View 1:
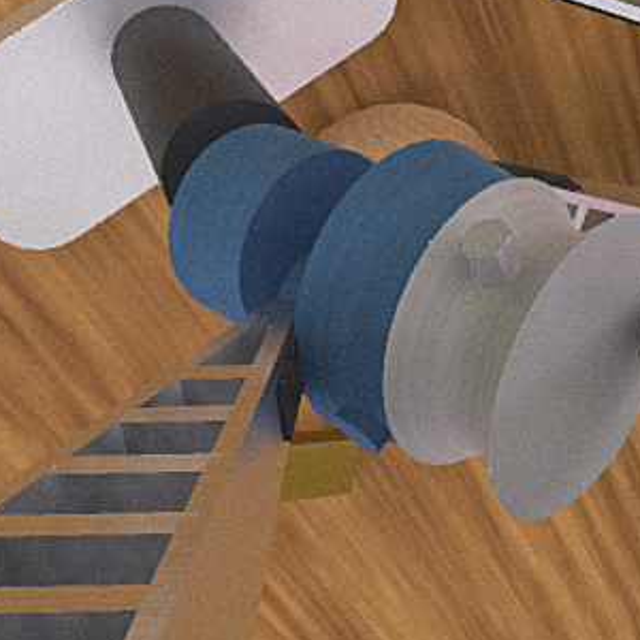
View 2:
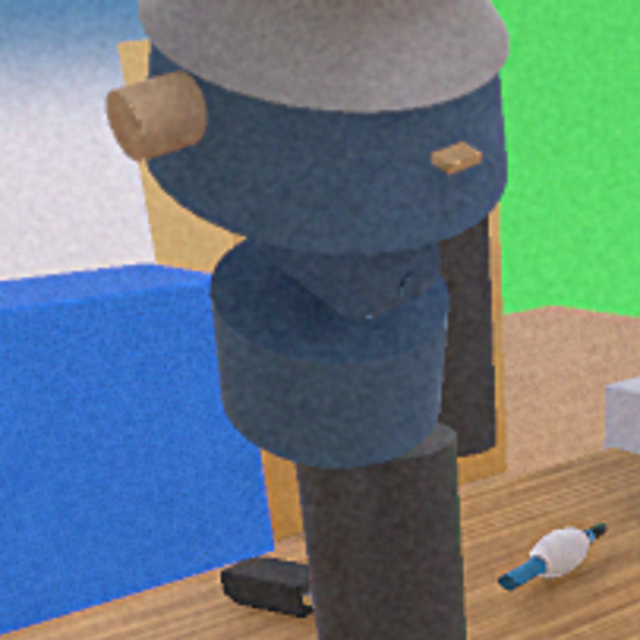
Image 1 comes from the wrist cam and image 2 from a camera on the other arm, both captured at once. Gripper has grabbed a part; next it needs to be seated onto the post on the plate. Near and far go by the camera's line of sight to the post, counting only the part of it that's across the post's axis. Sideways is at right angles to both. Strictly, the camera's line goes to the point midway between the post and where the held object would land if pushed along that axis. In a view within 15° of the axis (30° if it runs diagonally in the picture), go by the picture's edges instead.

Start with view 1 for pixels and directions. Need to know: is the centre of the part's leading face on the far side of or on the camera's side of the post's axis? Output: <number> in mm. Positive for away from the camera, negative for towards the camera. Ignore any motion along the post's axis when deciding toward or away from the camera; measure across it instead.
5.1

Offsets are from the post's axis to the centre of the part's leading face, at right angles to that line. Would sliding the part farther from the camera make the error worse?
Yes
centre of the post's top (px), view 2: (374, 438)
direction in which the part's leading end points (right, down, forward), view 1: [-0.76, -0.33, 0.56]
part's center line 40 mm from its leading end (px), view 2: (329, 101)
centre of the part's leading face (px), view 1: (251, 220)
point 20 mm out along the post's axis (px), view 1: (269, 221)
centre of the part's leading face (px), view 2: (332, 396)
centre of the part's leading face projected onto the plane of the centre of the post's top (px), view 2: (337, 443)
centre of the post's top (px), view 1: (238, 172)
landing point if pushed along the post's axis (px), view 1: (242, 204)
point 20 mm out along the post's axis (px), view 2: (361, 292)

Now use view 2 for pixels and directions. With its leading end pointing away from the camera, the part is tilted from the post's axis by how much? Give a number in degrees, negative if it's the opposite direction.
25

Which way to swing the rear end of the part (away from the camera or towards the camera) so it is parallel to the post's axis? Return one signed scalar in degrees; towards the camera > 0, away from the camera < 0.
-25

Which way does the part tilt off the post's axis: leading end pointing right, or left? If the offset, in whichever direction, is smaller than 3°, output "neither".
left

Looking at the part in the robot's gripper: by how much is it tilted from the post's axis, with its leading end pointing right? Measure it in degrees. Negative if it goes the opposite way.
-5
